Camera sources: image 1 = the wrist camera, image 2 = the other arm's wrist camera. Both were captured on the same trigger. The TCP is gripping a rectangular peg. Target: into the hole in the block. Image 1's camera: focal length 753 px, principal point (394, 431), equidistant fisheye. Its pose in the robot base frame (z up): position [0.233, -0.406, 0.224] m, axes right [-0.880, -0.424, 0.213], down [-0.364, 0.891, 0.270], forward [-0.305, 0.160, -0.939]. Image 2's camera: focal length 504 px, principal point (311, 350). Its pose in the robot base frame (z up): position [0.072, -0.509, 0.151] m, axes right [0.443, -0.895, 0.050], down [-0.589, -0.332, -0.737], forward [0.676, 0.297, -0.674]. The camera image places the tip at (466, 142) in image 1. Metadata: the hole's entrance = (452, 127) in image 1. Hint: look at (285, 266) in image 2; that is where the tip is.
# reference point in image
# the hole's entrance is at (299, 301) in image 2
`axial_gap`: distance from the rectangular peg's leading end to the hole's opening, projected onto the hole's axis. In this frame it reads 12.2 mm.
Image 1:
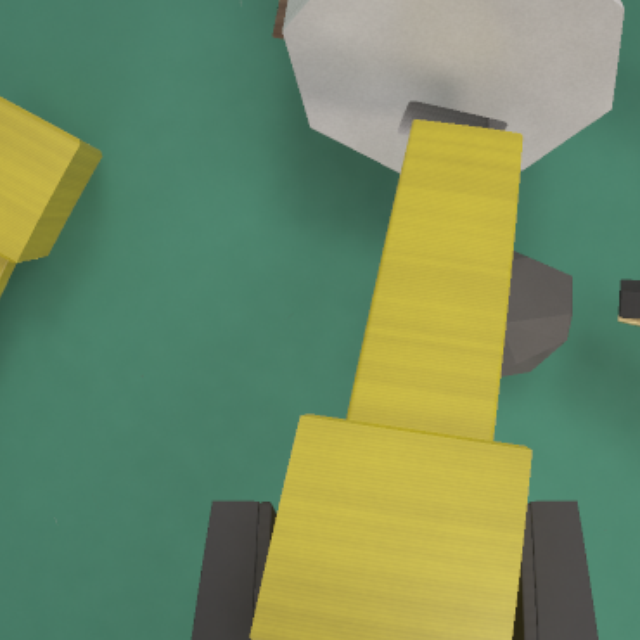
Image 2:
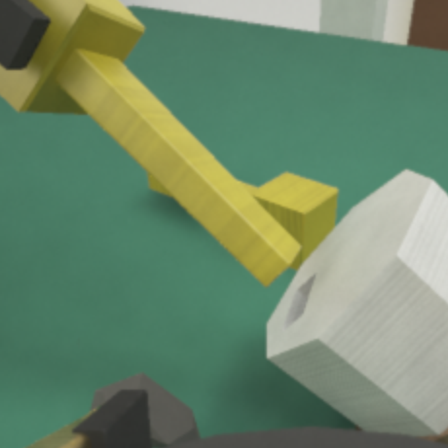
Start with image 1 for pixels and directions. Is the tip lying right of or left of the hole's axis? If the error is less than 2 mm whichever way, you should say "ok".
right
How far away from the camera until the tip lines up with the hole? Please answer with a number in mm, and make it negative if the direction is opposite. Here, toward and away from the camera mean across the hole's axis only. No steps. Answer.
7
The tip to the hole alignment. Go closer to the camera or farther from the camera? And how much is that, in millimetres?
7 mm farther
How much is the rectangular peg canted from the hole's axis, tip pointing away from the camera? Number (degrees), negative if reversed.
4
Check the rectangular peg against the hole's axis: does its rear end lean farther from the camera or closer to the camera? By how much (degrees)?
4° closer
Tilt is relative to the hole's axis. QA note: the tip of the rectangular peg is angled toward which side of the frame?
Right
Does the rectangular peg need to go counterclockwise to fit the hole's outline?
No
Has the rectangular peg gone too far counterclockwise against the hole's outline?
Yes
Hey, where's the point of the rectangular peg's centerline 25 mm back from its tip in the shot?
(453, 223)
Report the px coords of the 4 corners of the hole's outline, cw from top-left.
(409, 99), (509, 122), (491, 153), (395, 133)
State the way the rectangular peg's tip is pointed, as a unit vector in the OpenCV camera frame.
[0.16, -0.89, 0.43]
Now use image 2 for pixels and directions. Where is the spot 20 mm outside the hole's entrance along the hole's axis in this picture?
(253, 264)
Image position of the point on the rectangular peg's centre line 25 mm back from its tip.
(227, 209)
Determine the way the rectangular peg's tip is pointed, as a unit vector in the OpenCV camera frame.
[0.70, 0.68, 0.21]
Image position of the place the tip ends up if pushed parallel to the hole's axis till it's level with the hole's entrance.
(313, 290)
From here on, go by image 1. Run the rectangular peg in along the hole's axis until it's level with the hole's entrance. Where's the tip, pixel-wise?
(463, 106)
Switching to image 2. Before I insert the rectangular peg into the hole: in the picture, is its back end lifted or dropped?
Lifted
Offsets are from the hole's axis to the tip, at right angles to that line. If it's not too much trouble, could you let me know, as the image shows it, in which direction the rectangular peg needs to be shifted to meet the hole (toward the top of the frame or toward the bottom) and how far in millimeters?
Toward the bottom of the frame, 6 mm
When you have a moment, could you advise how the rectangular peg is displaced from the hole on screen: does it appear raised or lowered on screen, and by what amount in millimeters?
Raised, 6 mm
